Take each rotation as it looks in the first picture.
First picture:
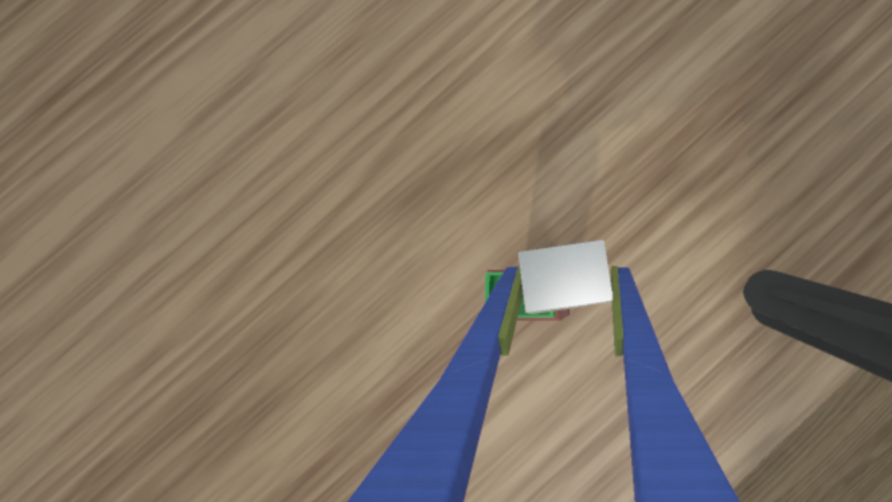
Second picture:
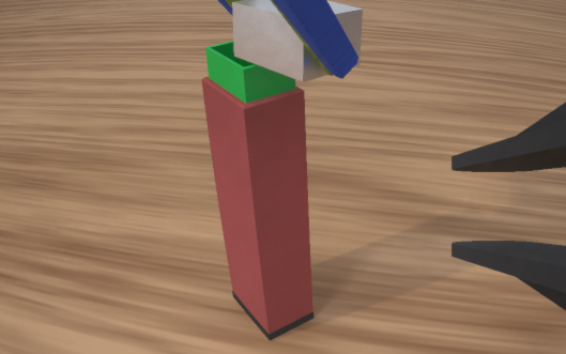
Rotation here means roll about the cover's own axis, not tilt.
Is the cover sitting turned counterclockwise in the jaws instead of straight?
yes

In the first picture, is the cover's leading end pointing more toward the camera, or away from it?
away
